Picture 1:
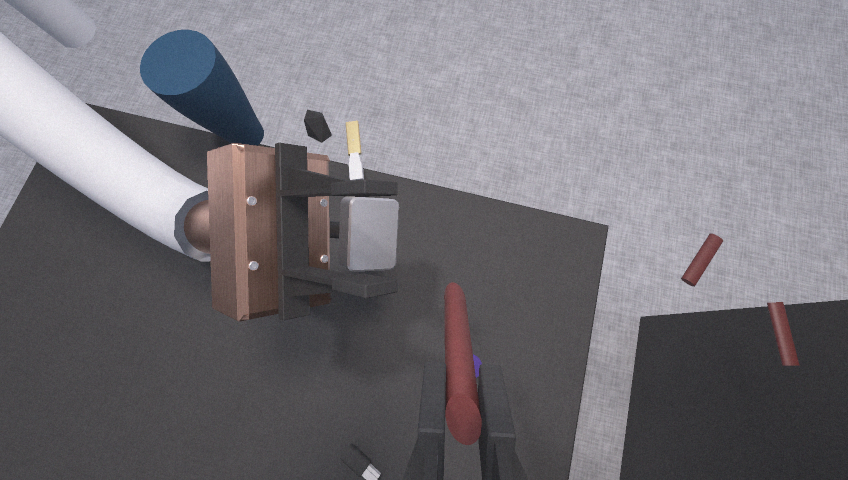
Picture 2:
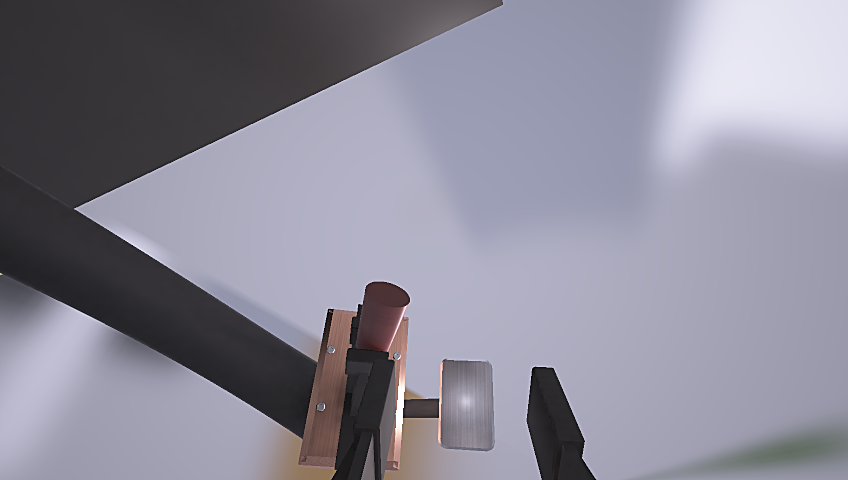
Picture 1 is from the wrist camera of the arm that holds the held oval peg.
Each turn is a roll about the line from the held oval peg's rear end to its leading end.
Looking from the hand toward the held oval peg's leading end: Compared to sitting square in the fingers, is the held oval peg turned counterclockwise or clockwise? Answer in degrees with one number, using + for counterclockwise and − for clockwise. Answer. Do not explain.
+12

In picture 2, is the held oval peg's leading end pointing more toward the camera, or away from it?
Toward

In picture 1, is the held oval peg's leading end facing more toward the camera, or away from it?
Away

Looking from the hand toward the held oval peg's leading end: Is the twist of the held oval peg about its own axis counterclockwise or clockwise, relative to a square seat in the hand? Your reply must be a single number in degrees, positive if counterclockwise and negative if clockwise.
+12

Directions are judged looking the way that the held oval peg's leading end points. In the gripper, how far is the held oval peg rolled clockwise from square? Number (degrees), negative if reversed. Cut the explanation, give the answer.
-12
